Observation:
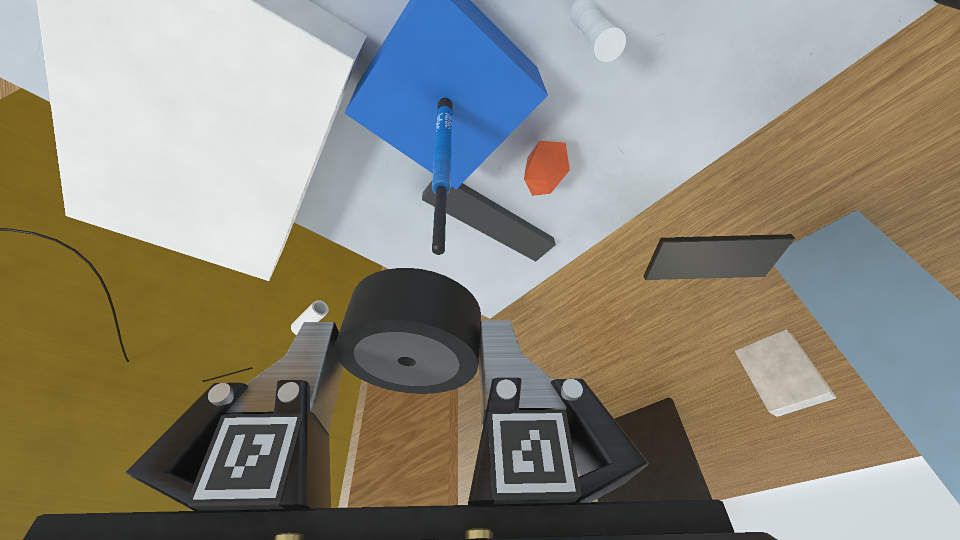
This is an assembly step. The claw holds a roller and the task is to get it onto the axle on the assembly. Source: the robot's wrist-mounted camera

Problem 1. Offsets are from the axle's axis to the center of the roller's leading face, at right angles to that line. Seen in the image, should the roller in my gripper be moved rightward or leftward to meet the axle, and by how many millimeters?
Rightward, 6 mm
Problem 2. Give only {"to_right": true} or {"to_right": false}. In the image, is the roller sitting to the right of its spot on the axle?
{"to_right": false}
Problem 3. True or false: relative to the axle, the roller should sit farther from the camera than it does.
True
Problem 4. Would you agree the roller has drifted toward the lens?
Yes
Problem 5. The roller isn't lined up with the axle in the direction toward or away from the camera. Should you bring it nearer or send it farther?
Farther
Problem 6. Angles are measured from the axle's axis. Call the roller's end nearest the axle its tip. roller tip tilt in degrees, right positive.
5
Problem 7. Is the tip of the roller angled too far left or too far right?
Too far right
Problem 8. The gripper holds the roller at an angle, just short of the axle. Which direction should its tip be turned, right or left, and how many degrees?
Left, 5 degrees
